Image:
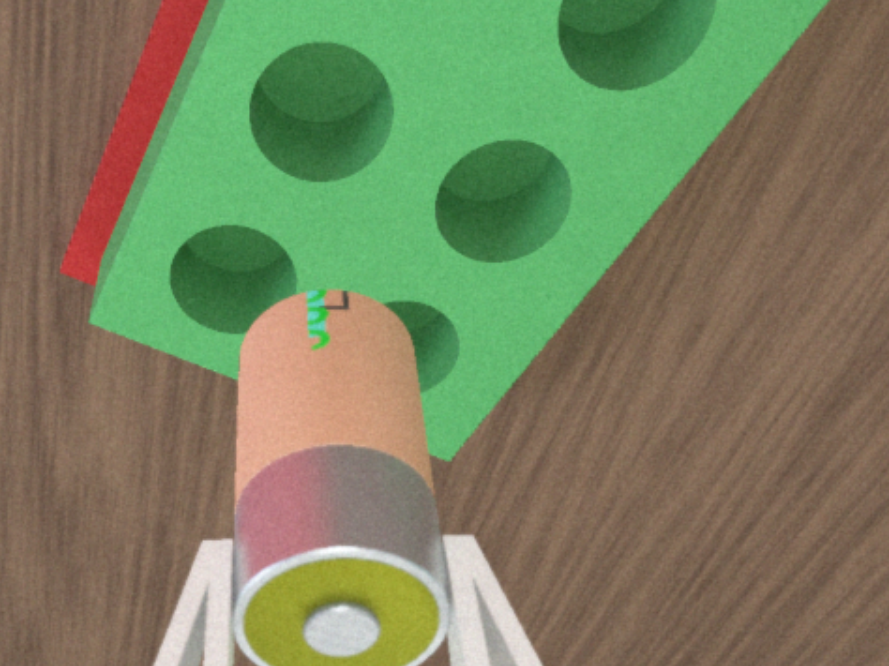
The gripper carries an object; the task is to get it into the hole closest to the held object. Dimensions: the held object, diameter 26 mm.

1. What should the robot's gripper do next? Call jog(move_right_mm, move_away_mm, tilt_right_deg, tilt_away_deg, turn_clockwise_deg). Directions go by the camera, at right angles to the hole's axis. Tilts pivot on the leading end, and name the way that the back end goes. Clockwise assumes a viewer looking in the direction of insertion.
jog(-0.2, 0.2, -1, 1, 0)

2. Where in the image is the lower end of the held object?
(326, 363)

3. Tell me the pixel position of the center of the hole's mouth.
(321, 115)

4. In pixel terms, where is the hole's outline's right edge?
(393, 113)

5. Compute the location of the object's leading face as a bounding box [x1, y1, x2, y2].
[239, 288, 413, 430]

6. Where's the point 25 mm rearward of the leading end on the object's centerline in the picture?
(333, 479)

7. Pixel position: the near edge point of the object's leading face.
(325, 288)

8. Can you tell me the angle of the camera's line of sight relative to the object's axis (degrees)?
38°

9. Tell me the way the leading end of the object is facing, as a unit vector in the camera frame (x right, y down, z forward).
[-0.02, -0.75, 0.66]

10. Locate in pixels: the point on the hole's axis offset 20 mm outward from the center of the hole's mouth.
(322, 170)

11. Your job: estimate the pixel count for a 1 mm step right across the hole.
5.2

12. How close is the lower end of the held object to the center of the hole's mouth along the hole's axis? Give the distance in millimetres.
75 mm

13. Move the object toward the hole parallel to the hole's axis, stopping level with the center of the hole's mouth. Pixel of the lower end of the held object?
(322, 114)

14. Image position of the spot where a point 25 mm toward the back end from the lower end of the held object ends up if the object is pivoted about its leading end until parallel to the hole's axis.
(328, 482)

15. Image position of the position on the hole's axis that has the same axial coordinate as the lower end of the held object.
(325, 364)
